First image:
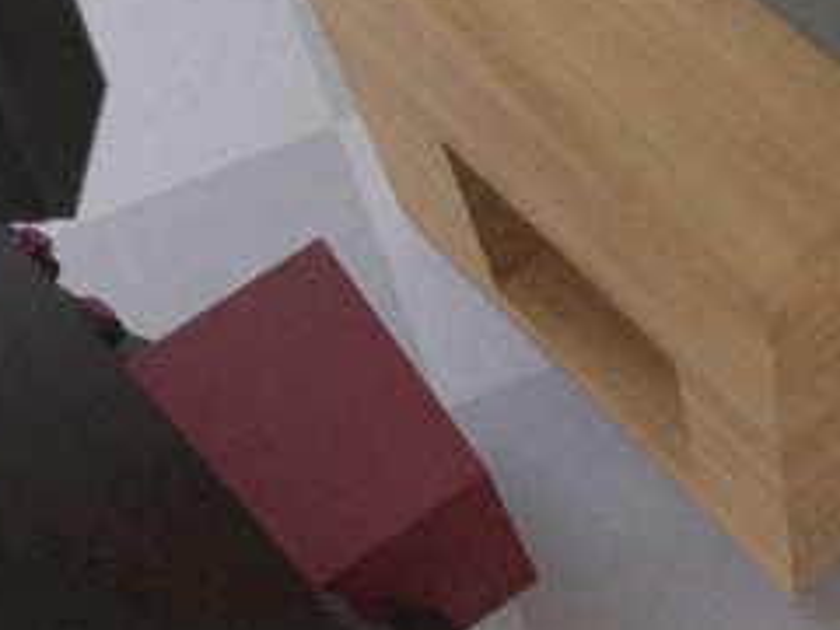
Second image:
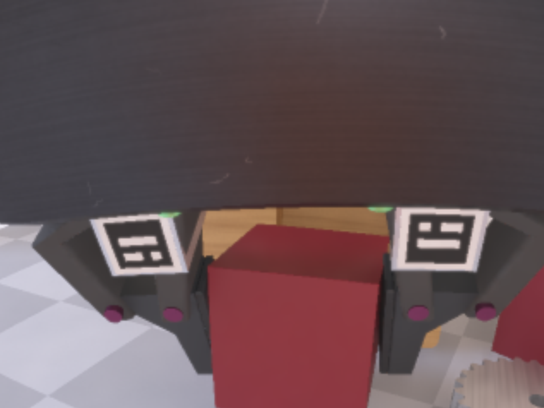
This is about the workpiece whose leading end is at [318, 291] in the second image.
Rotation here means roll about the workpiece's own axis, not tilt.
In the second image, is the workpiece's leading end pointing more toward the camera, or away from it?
Away

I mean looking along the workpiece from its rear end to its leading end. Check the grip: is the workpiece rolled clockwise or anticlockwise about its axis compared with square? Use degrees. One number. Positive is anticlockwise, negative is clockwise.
-4.3
